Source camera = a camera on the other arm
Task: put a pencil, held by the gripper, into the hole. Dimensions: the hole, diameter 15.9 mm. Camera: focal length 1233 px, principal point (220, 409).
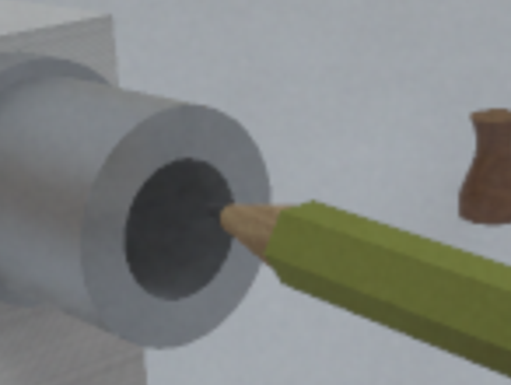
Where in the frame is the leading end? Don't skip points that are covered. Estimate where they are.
(209, 209)

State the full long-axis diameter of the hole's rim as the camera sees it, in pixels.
145

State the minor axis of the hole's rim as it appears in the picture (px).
107

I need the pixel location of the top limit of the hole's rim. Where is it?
(202, 160)

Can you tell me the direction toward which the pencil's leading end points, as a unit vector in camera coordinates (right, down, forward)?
[-0.64, -0.35, 0.69]

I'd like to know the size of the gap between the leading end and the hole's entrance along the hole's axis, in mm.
5.1

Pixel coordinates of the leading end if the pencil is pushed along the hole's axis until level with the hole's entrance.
(179, 200)

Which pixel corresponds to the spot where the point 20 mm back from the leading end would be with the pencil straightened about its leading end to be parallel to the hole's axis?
(345, 250)

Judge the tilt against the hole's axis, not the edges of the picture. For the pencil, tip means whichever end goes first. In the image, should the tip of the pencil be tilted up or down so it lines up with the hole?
down

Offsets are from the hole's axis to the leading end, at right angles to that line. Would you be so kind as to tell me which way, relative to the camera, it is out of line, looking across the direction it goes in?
Toward the camera

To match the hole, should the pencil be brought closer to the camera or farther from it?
Farther

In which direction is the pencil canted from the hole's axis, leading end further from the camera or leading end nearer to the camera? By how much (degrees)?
0°

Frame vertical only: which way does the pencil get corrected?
Toward the bottom
